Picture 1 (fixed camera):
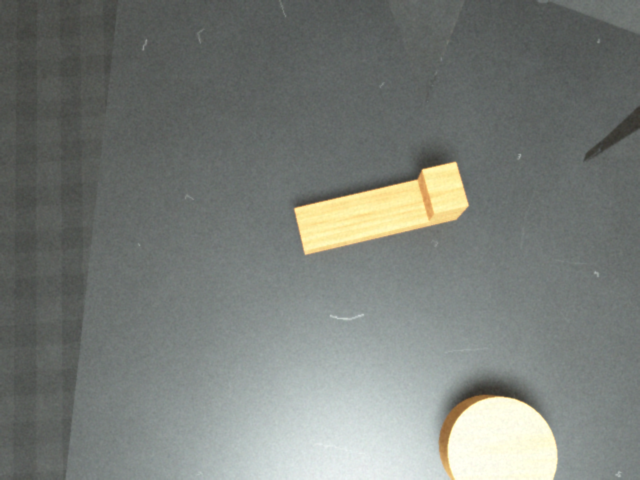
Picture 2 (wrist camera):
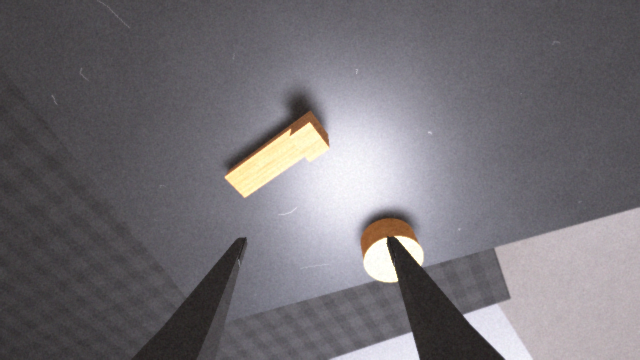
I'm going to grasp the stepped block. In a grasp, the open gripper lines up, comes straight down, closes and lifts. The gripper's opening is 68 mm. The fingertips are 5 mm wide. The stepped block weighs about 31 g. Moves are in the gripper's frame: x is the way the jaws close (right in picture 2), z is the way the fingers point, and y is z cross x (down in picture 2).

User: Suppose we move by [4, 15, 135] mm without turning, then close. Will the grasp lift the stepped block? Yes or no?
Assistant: No

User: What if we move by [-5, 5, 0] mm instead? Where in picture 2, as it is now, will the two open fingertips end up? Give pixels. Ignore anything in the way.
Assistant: [238, 249] and [375, 248]

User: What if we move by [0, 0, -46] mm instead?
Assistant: [221, 323] and [412, 321]

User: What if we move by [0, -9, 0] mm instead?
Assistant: [245, 225] and [388, 224]

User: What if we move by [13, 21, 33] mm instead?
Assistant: [282, 233] and [393, 233]

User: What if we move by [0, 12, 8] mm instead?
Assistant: [252, 248] and [381, 247]

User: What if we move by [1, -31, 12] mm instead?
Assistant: [246, 172] and [389, 172]

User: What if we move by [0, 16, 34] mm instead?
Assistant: [260, 225] and [372, 225]
